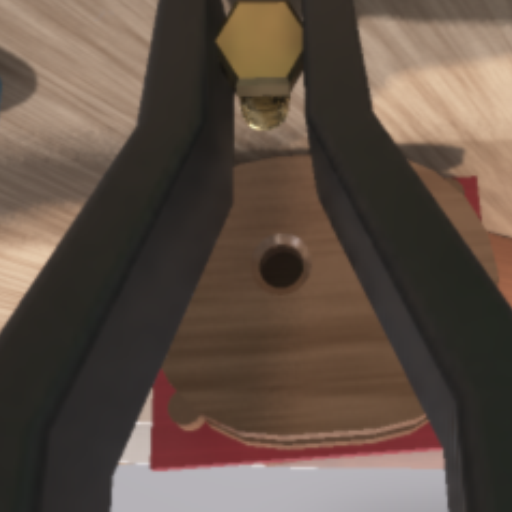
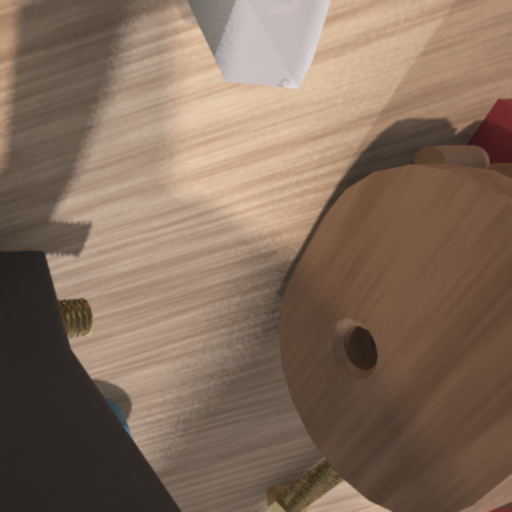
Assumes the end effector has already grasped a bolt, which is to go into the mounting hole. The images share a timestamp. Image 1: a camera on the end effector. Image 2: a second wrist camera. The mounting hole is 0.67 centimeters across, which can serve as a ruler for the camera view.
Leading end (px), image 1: (265, 108)
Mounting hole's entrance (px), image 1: (281, 263)
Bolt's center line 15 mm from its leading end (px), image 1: (263, 66)
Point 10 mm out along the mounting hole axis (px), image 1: (278, 246)
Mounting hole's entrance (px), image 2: (353, 348)
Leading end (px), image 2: (86, 316)
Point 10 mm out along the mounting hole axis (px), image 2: (294, 352)
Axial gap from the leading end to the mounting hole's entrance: 40.5 mm
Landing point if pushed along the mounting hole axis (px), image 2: (318, 304)
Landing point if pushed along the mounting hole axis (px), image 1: (279, 205)
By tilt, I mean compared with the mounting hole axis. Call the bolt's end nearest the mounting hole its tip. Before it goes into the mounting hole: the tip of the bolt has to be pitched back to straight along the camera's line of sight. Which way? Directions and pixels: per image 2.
Toward the lens
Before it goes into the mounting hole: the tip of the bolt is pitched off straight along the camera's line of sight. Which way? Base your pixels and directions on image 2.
Away from the lens
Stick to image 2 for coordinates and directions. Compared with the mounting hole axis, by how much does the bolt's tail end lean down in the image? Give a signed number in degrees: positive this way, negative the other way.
+1.9
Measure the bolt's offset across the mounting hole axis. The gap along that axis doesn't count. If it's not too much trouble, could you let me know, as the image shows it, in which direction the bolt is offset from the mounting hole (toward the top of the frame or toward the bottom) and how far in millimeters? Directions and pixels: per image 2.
Toward the top of the frame, 7.1 mm
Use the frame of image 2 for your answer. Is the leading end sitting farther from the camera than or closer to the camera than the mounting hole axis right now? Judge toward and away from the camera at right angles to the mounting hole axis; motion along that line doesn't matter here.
Farther
